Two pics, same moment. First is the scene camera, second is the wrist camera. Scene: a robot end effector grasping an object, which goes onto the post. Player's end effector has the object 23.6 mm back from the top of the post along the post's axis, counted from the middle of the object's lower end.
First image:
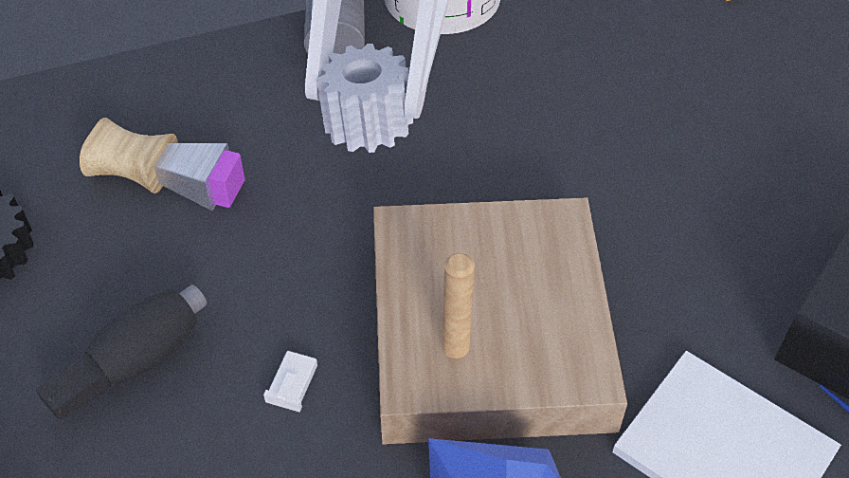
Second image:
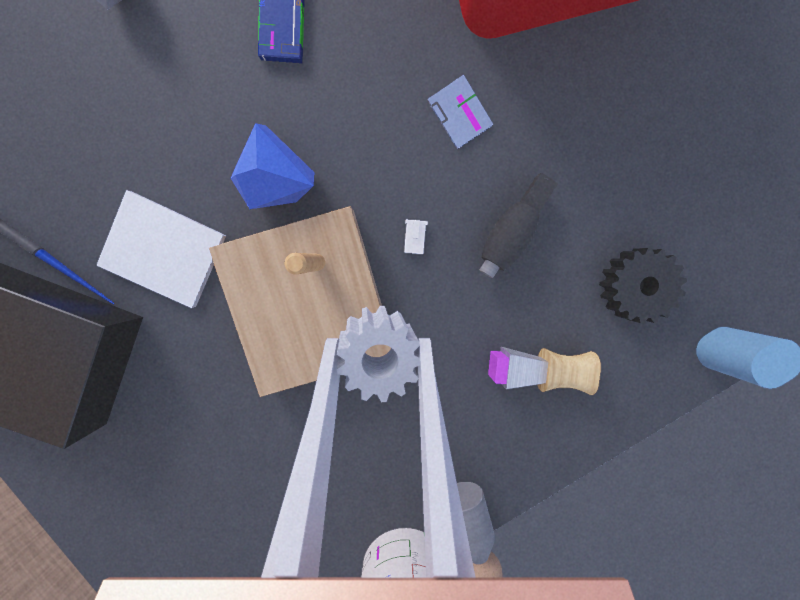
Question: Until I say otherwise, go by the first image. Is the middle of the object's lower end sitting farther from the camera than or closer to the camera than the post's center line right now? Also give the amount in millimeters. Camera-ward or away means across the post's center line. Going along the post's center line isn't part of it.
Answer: Farther, 35 mm
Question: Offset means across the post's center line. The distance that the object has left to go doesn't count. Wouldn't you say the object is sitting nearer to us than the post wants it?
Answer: No
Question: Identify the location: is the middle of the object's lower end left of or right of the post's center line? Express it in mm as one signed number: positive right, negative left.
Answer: -26
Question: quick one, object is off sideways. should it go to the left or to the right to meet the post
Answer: to the right
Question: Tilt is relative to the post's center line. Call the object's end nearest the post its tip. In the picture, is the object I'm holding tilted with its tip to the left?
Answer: No
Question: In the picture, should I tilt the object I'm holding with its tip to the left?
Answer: Yes
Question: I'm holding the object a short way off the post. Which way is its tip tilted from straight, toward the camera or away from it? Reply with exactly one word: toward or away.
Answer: toward
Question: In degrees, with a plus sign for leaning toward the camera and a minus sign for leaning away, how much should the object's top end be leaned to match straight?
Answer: +6°
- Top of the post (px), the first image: (459, 262)
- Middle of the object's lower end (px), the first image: (368, 122)
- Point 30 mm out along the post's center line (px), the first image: (462, 197)
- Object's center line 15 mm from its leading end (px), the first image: (363, 83)
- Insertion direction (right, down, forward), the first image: [0.00, 0.61, 0.79]
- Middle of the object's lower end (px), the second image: (376, 342)
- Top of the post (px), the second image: (294, 263)
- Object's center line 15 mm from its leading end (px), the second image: (379, 357)
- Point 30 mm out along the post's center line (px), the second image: (271, 265)
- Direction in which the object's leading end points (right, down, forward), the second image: [-0.11, -0.19, 0.98]
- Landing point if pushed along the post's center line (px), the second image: (378, 329)
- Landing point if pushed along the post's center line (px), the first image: (371, 175)
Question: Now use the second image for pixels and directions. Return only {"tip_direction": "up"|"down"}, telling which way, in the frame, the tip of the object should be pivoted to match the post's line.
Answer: {"tip_direction": "down"}
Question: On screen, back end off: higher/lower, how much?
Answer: Lower, 5°
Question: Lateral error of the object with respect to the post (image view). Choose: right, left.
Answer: Right
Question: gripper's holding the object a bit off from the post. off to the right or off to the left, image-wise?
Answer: to the right
